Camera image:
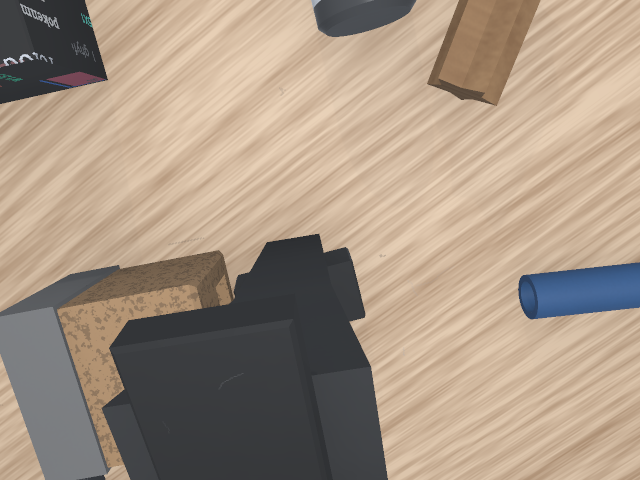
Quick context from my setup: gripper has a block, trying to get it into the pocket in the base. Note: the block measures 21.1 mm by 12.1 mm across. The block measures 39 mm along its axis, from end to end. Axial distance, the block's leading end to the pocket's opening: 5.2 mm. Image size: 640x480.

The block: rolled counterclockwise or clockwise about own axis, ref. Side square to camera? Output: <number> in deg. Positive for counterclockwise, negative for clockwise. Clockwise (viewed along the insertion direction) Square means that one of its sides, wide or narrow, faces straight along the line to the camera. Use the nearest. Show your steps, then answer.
Across its leading end, its midline runs from (235, 284) to (252, 335)
Square to the camera, that would run from (237, 281) to (251, 339)
So it's rolled about 26° counterclockwise
So: 26
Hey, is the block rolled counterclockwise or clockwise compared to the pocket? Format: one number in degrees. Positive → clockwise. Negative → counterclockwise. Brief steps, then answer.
Across its leading end, its midline runs from (235, 284) to (252, 335)
Matched to the pocket, that would run from (235, 283) to (252, 337)
So it's rolled about 9° counterclockwise
So: -9
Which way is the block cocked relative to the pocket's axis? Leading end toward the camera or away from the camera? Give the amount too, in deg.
0°
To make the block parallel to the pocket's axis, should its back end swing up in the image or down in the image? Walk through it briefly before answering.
Leading end at (244, 310)
30 mm back along its center line: (331, 288)
If it were straight, that would be at (332, 294)
The difference has a component of 6.4 px up in the image
At about 3.02 px/mm, that's 6.4 / 3.02 = 2.1 mm
Its back end leans asin(2.1 / 30) = 4° that way, so its leading end points down in the image
So: Down
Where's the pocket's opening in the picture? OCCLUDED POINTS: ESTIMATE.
(228, 314)
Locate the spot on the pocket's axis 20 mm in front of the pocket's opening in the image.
(287, 303)
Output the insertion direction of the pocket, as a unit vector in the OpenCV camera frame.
[-0.98, 0.19, 0.03]
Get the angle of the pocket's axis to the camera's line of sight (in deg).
76
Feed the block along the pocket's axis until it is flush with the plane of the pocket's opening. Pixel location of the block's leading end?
(229, 313)
